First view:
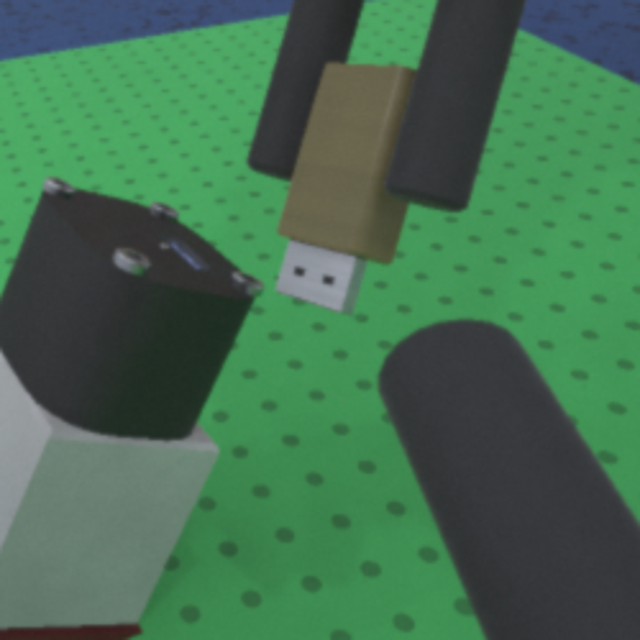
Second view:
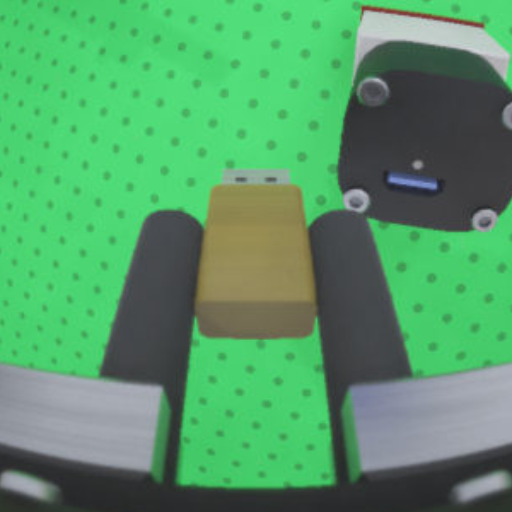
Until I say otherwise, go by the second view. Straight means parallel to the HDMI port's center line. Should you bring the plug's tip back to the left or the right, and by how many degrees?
The right, 17°

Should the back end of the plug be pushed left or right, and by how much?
Left, 17°

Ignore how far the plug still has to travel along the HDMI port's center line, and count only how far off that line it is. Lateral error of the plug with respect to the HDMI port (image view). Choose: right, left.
Left

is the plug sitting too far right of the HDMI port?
no

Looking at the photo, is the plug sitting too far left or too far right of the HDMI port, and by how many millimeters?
Too far left, 34.0 mm

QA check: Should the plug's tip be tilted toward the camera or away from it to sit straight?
The tip should be tilted 2° away from the camera.

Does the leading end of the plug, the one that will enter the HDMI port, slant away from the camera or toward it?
toward

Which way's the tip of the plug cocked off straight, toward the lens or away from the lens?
Toward
